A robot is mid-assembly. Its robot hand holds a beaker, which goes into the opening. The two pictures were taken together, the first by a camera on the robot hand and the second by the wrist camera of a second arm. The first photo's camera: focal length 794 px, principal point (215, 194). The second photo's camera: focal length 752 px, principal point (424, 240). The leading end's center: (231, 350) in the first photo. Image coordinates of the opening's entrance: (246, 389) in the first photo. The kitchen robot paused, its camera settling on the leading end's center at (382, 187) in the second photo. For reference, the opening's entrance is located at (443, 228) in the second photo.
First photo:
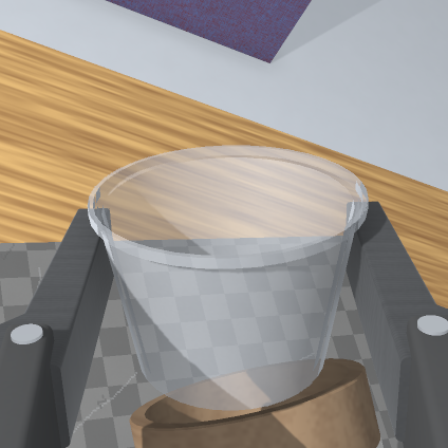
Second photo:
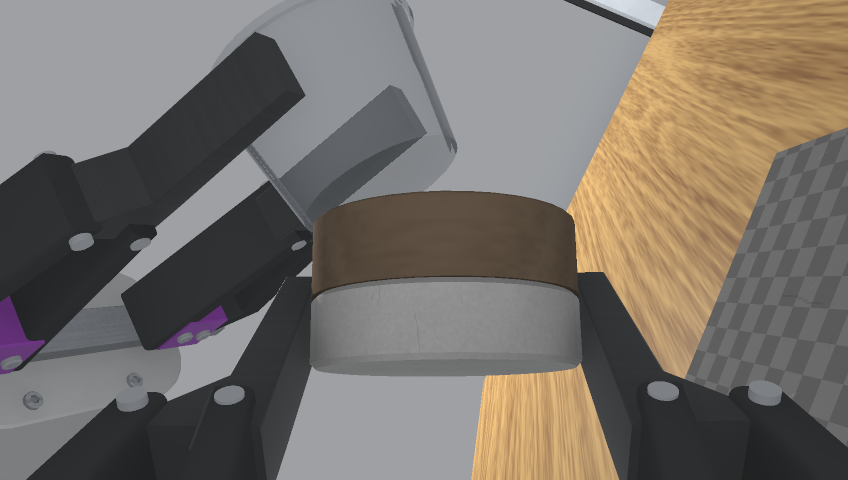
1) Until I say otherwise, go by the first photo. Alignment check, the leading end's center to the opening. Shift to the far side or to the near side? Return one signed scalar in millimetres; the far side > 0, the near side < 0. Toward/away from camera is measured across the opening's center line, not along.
+15.7

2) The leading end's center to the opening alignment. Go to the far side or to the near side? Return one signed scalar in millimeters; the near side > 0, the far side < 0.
-15.7

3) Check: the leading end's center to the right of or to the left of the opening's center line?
left

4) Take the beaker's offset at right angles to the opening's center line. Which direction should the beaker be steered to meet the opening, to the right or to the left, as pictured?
It should be steered to the right.

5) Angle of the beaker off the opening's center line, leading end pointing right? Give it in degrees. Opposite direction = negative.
-9

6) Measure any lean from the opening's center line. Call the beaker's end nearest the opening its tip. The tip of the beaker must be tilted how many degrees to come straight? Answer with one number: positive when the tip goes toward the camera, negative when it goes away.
+27°

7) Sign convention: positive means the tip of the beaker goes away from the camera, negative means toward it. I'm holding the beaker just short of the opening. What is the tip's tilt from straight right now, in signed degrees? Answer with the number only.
27
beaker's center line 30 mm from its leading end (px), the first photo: (228, 222)
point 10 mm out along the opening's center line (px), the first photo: (236, 347)
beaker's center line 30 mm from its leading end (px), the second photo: (324, 83)
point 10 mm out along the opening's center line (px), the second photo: (442, 183)
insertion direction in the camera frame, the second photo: [0.01, 0.97, -0.23]
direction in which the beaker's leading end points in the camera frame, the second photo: [0.48, 0.84, -0.25]
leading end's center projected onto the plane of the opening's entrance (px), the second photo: (382, 237)
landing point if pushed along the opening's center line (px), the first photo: (243, 405)

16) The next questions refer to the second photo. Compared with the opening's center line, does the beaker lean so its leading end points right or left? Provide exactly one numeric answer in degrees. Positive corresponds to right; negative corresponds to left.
+28

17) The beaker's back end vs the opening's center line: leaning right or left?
left
